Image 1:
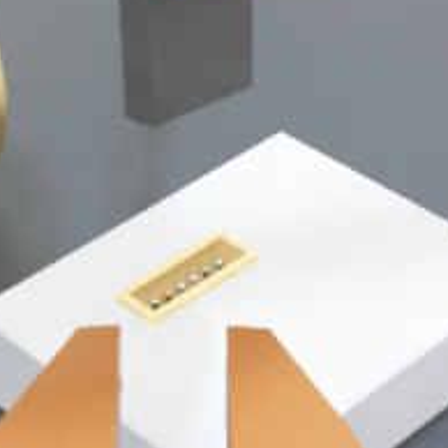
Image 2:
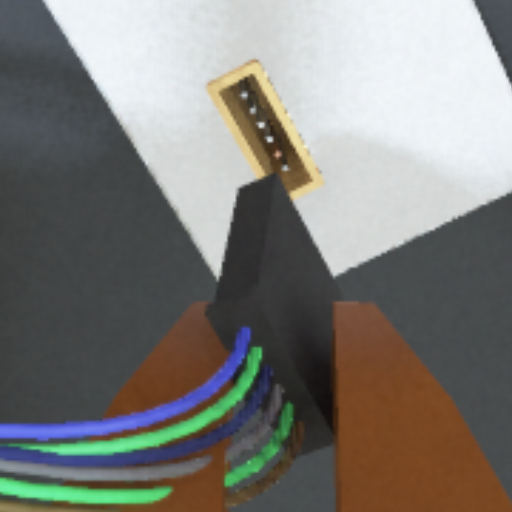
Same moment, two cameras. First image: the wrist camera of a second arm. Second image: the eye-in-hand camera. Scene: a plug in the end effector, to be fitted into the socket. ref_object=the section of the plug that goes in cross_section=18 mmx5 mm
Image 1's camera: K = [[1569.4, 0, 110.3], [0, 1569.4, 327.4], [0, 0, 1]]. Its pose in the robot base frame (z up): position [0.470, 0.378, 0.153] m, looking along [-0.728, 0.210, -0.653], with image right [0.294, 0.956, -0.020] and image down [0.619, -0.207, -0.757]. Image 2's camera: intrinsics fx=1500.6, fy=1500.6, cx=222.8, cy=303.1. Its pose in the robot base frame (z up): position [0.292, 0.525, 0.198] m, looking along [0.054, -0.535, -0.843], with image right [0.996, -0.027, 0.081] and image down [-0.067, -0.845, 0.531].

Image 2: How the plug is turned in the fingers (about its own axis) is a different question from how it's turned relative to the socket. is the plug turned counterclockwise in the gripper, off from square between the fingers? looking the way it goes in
yes

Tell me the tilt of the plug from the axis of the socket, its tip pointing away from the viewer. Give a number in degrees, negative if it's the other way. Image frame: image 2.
3

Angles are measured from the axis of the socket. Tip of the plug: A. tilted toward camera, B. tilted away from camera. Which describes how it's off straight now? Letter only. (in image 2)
B

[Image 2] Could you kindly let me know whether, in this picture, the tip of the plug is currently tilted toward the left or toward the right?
The tip is tilted toward the right.
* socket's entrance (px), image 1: (188, 273)
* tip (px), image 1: (190, 102)
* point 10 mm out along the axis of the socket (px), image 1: (189, 215)
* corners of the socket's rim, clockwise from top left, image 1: (127, 293), (220, 236), (247, 253), (154, 311)
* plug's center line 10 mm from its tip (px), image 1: (188, 27)
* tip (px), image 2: (291, 240)
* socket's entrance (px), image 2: (266, 137)
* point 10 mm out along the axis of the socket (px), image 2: (274, 171)
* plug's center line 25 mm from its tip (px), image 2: (276, 356)
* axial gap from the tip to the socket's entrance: 27.8 mm
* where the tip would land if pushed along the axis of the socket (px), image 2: (266, 137)
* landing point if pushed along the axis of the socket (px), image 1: (187, 273)
